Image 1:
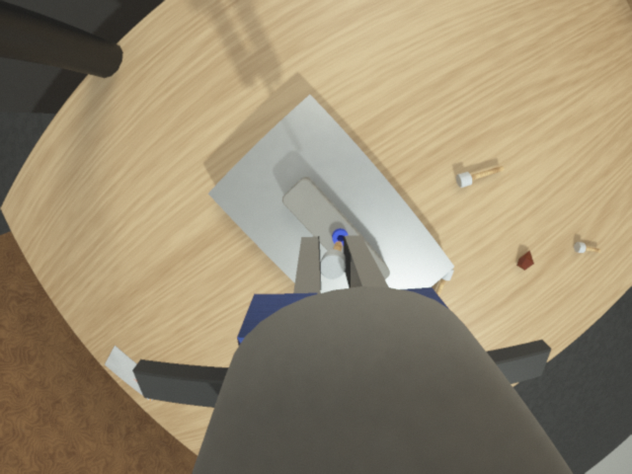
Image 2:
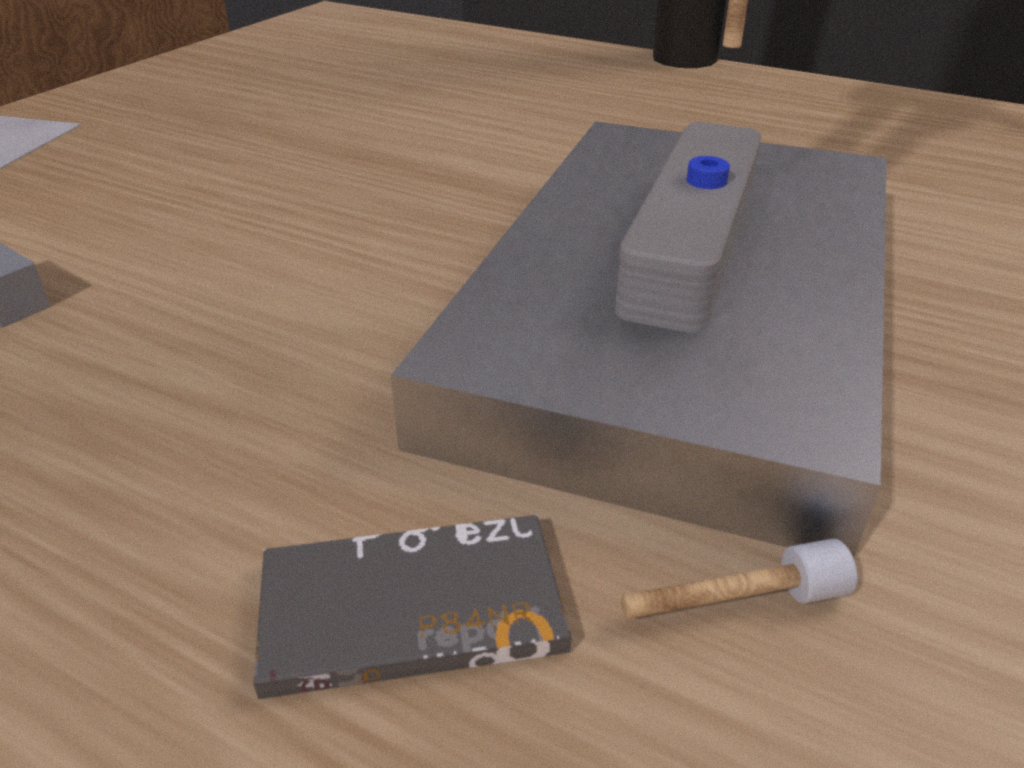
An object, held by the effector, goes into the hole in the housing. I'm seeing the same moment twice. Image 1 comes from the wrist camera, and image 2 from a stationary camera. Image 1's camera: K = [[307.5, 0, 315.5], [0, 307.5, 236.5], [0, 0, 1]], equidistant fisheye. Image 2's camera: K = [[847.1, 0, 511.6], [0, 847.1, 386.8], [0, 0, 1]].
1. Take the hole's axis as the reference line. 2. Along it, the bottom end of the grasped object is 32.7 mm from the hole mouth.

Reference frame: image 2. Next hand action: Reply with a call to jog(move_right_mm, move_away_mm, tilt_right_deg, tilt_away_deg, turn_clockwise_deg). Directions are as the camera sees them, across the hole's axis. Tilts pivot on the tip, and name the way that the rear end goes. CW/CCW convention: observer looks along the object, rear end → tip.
jog(-1.4, -5.7, 0, -8, 0)
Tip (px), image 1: (338, 245)
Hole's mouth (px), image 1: (340, 238)
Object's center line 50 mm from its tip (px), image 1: (332, 266)
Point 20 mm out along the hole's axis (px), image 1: (342, 246)
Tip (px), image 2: (731, 46)
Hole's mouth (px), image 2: (709, 163)
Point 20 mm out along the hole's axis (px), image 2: (719, 97)
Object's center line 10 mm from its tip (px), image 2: (737, 8)
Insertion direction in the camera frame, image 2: [0.00, 0.80, 0.60]
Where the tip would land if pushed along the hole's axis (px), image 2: (714, 156)
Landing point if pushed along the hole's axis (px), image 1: (336, 232)
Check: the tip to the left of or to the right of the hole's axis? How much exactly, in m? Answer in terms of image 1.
Left, 0.0023 m
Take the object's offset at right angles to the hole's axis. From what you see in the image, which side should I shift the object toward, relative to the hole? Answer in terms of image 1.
The right
